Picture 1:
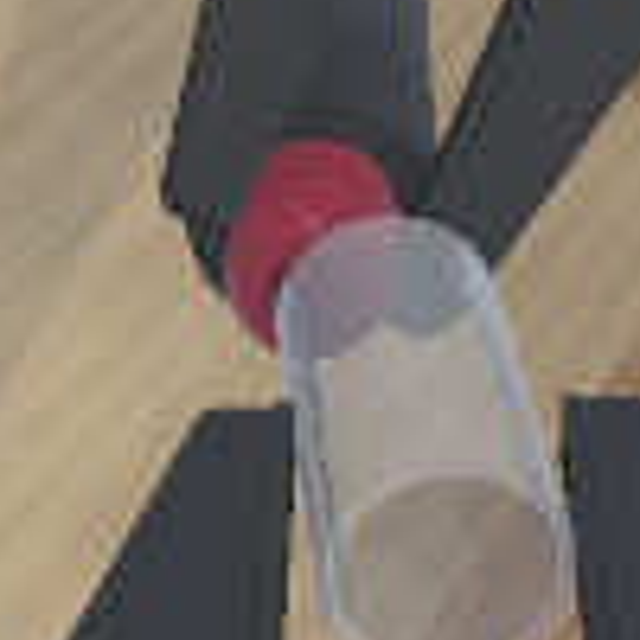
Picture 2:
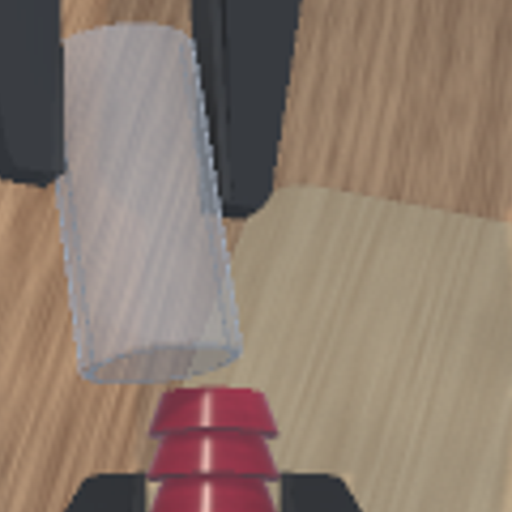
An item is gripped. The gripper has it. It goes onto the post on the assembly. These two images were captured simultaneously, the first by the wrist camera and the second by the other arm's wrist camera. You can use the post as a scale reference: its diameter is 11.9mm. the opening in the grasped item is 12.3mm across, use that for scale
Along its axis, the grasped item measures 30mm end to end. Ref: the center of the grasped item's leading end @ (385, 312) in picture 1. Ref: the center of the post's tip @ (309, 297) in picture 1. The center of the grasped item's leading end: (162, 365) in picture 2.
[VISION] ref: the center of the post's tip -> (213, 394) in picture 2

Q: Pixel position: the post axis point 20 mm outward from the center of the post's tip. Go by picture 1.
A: (301, 423)
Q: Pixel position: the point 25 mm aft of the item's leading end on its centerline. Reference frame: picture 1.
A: (436, 524)
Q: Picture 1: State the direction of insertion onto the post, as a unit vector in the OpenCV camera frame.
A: [-0.01, -0.33, 0.94]
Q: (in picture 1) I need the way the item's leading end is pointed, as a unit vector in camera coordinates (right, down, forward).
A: [-0.11, -0.43, 0.89]
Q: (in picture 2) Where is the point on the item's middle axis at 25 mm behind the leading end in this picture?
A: (124, 103)
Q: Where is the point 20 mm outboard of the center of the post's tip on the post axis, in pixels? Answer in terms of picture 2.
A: (213, 179)
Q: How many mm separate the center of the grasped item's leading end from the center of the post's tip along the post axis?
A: 2.3 mm
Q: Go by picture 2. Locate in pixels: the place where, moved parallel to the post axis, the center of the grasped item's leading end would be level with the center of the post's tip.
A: (161, 391)
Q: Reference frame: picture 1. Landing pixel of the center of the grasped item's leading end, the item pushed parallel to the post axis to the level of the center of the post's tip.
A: (385, 299)
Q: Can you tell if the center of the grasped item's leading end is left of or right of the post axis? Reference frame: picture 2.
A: left
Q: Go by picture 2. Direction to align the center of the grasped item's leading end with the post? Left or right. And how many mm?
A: right, 4.6 mm
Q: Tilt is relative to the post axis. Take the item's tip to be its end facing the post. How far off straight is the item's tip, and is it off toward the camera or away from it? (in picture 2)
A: 3°, toward the camera
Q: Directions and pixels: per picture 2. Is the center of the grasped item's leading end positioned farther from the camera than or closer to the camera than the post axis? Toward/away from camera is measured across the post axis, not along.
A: closer
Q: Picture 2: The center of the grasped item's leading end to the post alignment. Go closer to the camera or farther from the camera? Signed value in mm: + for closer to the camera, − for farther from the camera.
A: -2.2
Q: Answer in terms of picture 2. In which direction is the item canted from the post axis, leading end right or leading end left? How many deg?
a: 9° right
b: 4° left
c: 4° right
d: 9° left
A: a
